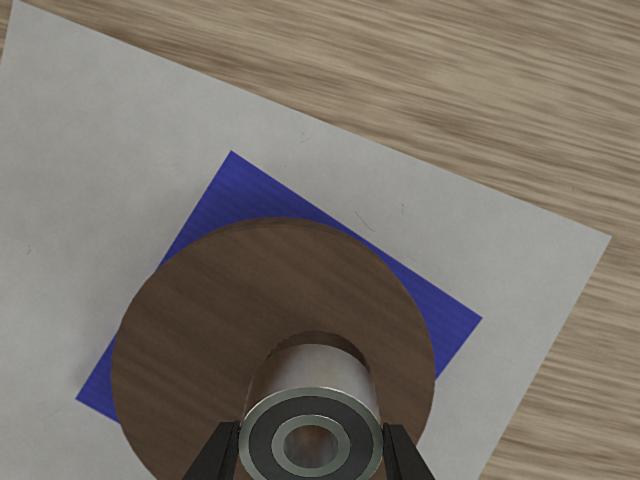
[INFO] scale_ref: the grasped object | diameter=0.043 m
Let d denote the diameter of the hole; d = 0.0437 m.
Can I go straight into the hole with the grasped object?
No. Swing the grasped object's tail end 2° right and 10° toward the camera, pivoting on its leading end. Move the grasped object 1 mm right and 7 mm away from the camera. Then guide it straight in.
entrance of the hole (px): (315, 384)
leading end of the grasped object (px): (312, 398)
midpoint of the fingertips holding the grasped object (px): (311, 432)
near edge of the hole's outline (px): (313, 331)
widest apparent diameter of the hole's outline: 111 px
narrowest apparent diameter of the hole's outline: 102 px
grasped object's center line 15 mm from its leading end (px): (311, 432)
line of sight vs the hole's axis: 28°
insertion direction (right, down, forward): [-0.03, -0.17, 0.98]
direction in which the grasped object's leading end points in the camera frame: [0.00, -0.34, 0.94]
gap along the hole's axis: 24 mm
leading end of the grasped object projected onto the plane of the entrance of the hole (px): (311, 366)
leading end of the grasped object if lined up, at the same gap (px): (317, 419)
